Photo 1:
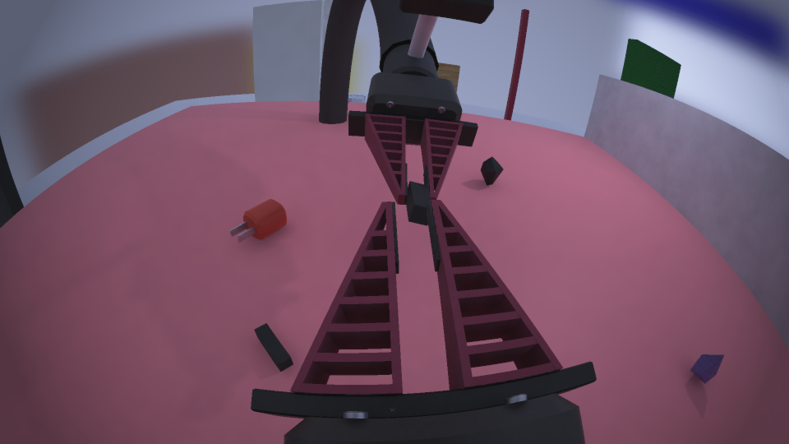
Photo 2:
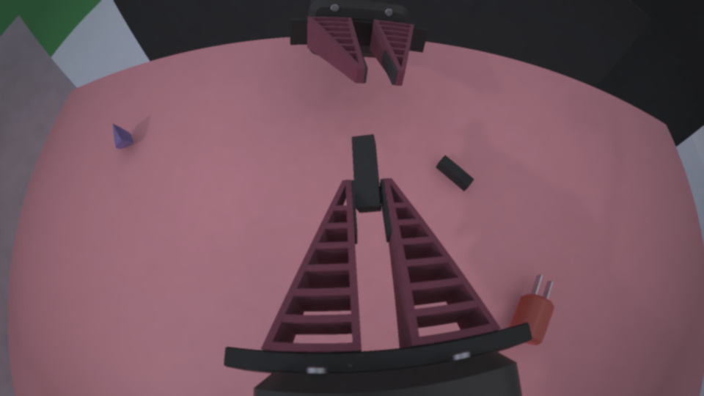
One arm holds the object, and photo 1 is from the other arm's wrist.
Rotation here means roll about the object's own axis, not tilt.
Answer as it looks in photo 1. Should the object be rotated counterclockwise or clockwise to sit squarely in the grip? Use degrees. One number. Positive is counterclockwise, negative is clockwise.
10
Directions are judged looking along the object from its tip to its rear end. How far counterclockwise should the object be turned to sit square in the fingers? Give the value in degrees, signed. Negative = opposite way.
10
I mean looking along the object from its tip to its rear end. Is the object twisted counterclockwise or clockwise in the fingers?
Clockwise
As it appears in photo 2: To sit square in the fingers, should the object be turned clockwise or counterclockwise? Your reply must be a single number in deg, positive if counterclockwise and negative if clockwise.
-10
